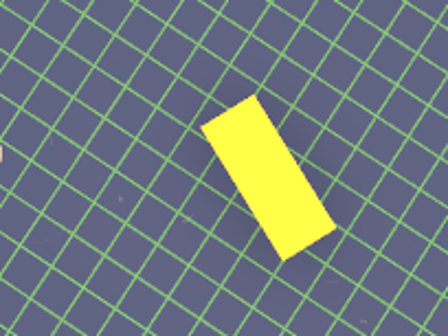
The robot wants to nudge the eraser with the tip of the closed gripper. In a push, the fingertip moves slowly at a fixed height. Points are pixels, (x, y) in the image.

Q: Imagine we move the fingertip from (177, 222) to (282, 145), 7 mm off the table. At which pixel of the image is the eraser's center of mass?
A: (267, 177)

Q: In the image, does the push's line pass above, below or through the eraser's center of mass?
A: Above it

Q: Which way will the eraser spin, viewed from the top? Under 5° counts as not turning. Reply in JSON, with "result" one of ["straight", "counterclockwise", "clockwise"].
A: {"result": "clockwise"}
